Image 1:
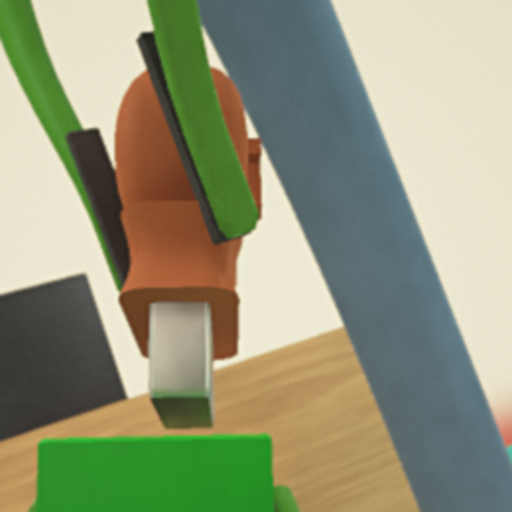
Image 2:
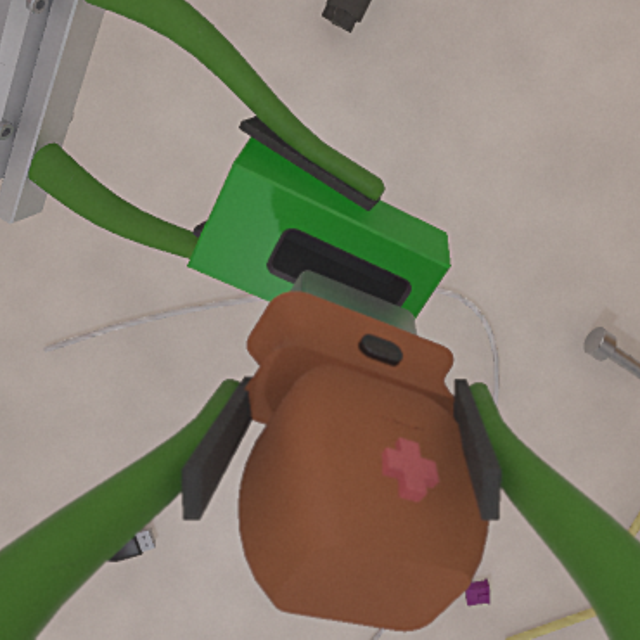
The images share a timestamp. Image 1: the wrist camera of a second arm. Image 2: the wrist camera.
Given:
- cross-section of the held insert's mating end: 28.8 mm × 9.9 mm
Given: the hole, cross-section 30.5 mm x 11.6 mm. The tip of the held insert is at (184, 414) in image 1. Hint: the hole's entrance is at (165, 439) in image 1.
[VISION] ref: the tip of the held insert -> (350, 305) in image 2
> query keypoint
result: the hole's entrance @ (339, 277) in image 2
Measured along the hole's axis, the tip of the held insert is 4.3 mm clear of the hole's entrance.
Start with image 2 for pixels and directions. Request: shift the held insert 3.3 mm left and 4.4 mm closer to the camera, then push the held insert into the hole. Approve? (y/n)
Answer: No. Tilt the held insert's rear end 8 degrees left and 3 degrees closer to the camera, pivoting on its tip. Turn it 3 degrees counterclockwise, as seen from its rear end. Then make that move, and guide it straight in.
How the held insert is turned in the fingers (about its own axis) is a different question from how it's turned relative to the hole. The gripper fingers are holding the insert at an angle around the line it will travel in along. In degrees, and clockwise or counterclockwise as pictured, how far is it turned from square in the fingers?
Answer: 30 degrees, clockwise
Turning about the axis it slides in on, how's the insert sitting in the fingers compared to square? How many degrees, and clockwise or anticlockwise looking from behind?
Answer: 30 degrees clockwise
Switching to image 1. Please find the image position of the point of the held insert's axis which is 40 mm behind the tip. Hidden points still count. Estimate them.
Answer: (185, 211)
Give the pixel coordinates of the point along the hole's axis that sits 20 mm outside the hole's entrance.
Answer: (165, 321)
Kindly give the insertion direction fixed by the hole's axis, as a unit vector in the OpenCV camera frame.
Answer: [0.02, 0.98, -0.18]
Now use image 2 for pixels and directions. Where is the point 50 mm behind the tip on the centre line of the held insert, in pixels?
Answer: (366, 504)
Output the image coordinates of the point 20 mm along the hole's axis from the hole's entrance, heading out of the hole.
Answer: (330, 330)
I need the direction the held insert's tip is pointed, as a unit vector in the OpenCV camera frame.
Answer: [-0.14, -0.53, 0.84]
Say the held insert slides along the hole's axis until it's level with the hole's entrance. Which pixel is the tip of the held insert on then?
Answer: (351, 295)
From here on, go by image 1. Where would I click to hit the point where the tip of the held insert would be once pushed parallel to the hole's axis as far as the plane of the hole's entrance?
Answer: (184, 439)
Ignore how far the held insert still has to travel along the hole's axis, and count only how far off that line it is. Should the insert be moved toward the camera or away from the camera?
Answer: toward the camera
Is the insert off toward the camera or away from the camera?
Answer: away from the camera
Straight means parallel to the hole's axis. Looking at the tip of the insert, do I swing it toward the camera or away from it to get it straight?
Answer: Away
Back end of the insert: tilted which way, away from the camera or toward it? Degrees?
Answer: Away from the camera, 9°
